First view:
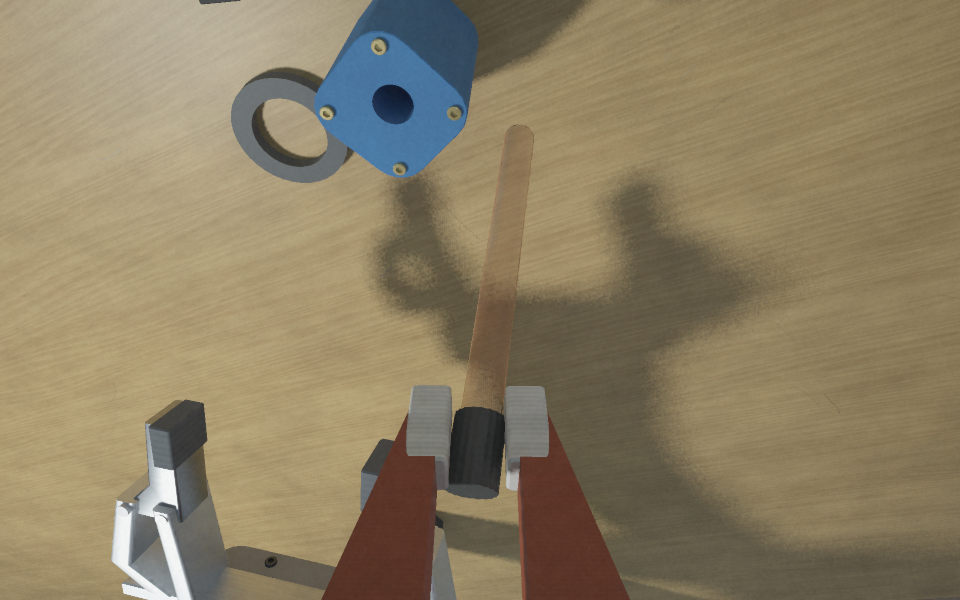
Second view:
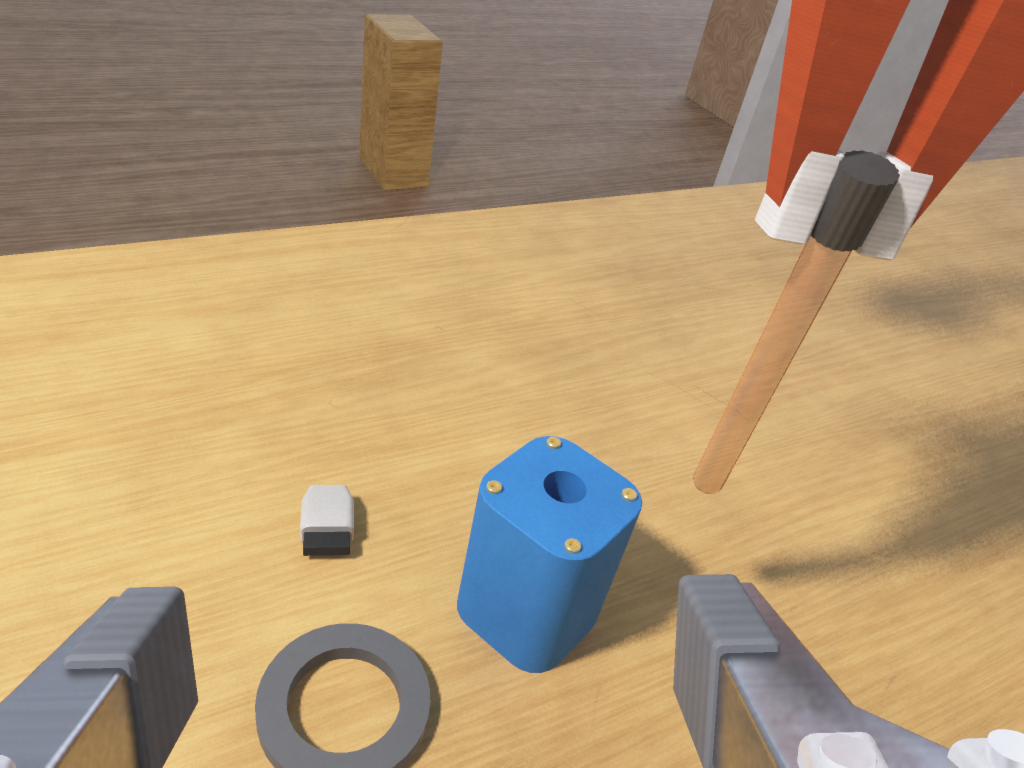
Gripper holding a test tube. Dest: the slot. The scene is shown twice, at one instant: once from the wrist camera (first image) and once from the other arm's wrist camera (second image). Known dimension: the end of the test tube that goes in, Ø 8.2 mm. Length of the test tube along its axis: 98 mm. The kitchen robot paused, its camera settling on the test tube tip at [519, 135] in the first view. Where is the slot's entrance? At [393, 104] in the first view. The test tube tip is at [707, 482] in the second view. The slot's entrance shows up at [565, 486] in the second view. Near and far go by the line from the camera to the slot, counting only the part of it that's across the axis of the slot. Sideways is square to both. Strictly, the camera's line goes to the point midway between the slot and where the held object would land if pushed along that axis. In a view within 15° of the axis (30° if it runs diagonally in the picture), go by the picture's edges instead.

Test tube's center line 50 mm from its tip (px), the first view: [499, 279]
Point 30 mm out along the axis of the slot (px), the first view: [373, 161]
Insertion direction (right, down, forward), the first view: [0.05, -0.72, 0.69]
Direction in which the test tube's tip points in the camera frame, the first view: [0.13, -0.83, 0.55]
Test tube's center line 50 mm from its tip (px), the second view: [772, 355]
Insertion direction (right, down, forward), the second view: [-0.15, 0.75, 0.64]
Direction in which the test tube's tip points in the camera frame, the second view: [-0.08, 0.63, 0.77]
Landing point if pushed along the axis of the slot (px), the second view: [696, 505]
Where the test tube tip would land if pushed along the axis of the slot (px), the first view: [520, 119]
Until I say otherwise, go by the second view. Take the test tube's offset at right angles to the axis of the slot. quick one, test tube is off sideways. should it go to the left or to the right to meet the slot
to the left
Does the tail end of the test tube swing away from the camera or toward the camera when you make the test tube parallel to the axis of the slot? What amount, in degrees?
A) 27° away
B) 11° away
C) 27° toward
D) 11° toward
B
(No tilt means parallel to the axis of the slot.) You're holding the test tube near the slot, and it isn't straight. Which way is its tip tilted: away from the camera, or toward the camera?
away
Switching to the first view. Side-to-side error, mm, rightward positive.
36.5 mm
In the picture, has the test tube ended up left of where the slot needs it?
No
